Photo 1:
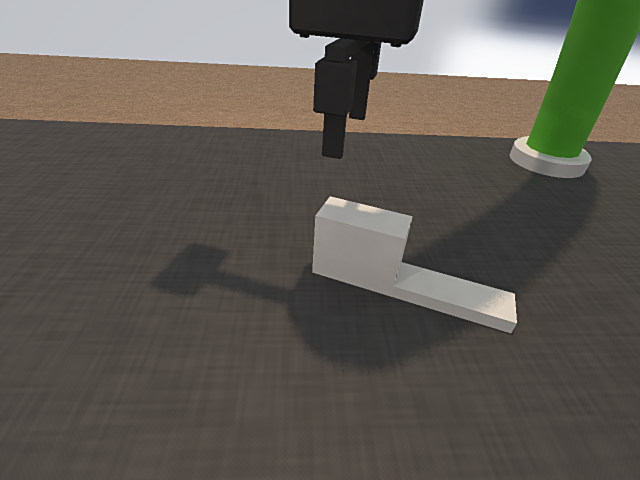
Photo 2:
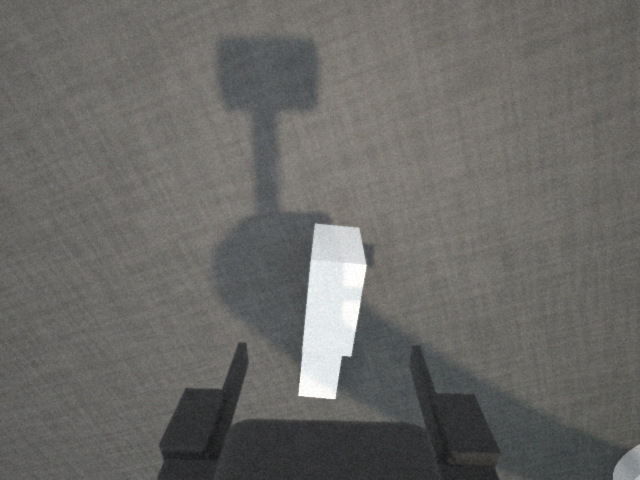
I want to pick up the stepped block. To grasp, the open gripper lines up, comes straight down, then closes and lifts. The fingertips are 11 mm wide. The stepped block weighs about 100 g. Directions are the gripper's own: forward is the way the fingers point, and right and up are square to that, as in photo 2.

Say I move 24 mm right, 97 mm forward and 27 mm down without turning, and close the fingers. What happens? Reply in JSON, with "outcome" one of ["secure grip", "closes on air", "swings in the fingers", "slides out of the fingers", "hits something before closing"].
{"outcome": "hits something before closing"}

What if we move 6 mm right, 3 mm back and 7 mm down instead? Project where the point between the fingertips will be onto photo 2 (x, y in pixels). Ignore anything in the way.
[343, 373]

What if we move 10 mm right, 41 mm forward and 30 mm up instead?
[351, 241]

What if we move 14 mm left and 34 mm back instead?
[281, 428]
